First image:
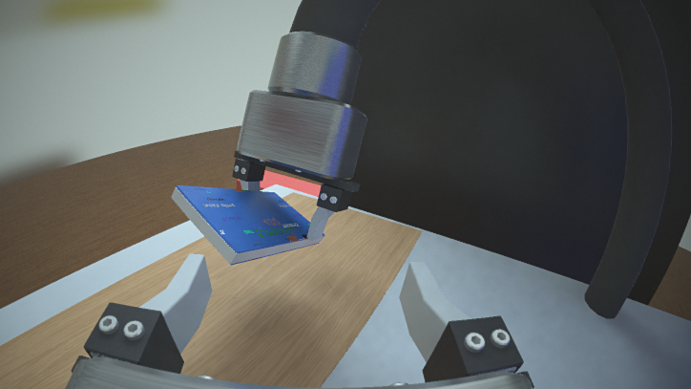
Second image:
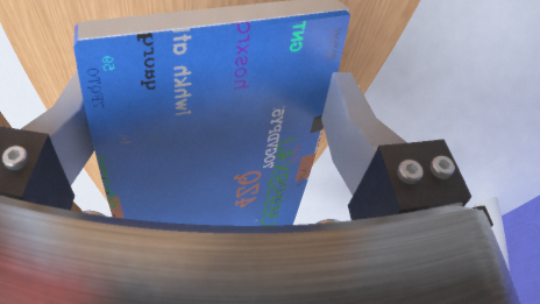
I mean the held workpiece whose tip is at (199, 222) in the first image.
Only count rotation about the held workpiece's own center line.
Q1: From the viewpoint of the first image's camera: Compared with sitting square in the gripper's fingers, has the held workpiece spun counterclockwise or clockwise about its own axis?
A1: clockwise
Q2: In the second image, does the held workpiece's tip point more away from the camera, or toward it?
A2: away
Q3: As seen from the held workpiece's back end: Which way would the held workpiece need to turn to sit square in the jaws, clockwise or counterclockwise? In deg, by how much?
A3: clockwise, 19°
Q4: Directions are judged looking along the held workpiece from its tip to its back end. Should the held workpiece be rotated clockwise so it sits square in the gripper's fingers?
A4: no
